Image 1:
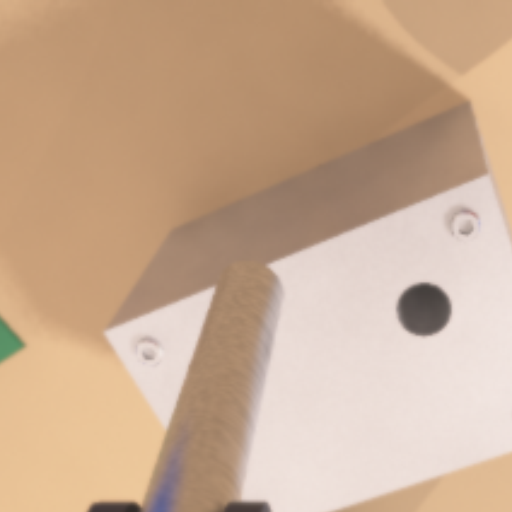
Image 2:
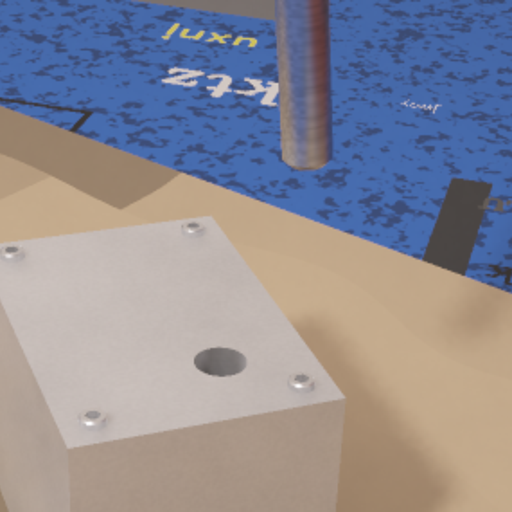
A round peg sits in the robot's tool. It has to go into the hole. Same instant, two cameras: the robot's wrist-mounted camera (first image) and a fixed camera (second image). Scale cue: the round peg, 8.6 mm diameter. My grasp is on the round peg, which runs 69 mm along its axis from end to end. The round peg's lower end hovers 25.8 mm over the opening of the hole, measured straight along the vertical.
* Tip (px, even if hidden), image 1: x=252, y=288
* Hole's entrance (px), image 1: x=424, y=310
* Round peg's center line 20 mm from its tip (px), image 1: x=229, y=370
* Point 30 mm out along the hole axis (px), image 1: x=426, y=397
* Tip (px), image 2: x=307, y=162
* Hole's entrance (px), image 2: x=220, y=361
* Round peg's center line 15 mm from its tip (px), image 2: x=304, y=76
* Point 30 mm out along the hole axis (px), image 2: x=225, y=196
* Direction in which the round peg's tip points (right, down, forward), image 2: [0.04, 0.81, 0.59]
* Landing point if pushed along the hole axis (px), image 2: x=299, y=296
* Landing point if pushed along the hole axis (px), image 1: x=276, y=225
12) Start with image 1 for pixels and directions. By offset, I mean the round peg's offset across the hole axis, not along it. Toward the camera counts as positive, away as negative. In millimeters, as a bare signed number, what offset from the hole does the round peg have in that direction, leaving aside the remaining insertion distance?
8.8
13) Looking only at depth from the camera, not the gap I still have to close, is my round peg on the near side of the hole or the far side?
It's on the near side.
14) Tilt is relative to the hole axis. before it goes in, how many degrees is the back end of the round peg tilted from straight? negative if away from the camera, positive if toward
-5.3°
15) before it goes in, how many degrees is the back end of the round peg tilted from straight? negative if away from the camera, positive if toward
-5.3°
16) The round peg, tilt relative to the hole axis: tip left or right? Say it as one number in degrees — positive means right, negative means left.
-1.1
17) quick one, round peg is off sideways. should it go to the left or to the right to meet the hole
to the right
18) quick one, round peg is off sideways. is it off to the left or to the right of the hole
to the left
